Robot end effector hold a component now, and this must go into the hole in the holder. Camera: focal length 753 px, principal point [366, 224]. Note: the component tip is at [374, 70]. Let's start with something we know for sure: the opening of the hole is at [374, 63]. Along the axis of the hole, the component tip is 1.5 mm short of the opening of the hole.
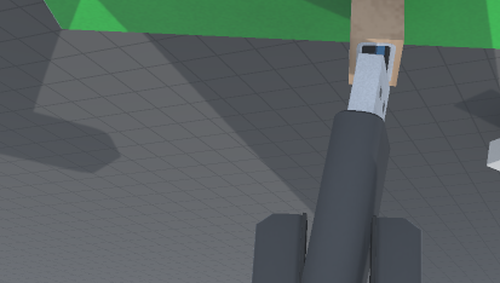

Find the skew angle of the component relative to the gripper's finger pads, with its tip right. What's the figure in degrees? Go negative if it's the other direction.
8.3

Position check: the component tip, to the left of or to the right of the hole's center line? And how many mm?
0 mm

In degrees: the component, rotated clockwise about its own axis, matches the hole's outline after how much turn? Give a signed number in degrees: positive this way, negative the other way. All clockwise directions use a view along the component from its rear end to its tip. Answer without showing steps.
9.7

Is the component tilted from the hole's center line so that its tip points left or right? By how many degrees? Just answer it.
right, 8.3°

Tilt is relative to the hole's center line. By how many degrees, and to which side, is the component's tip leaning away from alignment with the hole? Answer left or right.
8.3 degrees, right

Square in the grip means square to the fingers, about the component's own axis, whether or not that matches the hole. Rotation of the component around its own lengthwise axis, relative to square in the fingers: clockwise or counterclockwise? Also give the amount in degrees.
counterclockwise, 9.7°

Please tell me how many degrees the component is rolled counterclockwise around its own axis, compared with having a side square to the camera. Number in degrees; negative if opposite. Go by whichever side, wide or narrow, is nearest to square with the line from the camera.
11.6

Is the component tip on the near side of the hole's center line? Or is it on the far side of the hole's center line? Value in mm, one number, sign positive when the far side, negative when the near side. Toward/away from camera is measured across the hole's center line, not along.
0
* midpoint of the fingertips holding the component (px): [339, 219]
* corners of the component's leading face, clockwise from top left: [358, 51], [383, 54], [390, 88], [366, 86]
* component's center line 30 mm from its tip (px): [345, 227]
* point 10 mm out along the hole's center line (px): [373, 113]
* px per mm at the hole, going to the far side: 2.8
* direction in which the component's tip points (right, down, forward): [0.17, -0.94, 0.30]
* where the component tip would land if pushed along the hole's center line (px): [375, 63]
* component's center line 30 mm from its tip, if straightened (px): [371, 230]
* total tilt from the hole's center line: 8.3°
